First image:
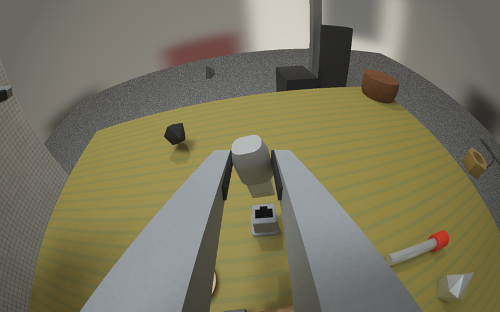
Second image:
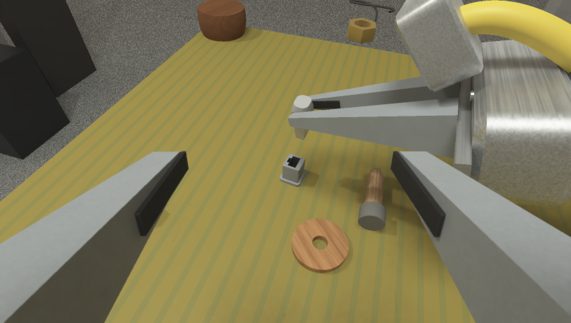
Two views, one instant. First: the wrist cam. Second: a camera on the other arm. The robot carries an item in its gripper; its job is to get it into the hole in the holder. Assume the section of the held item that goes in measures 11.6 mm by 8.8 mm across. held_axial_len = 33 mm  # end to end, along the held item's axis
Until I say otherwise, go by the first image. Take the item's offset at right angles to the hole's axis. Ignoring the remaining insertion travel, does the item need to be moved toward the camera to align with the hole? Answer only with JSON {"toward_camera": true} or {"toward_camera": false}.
{"toward_camera": false}
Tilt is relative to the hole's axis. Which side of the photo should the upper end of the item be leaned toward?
The right.
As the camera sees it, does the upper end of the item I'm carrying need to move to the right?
Yes
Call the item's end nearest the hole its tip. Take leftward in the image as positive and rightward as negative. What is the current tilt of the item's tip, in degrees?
-9.7°
